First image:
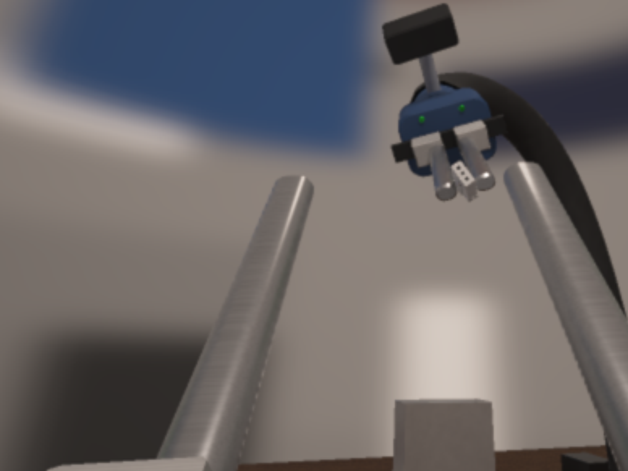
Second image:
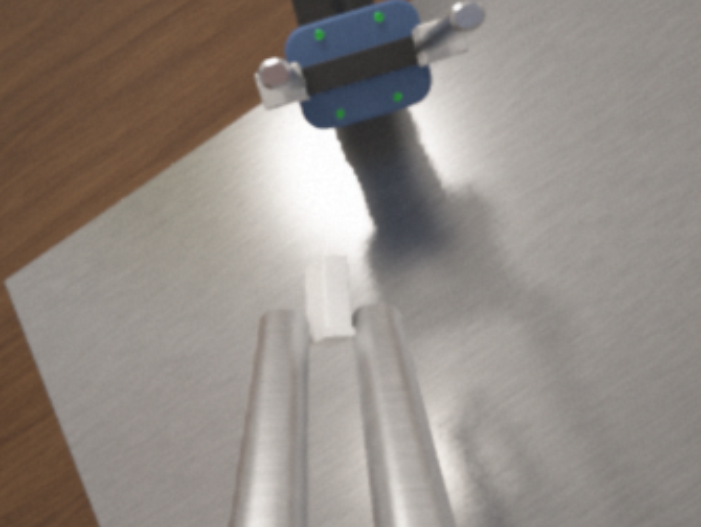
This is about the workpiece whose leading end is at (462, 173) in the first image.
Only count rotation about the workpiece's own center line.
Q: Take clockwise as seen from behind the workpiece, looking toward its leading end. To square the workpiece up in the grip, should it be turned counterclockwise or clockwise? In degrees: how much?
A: Counterclockwise, 19°
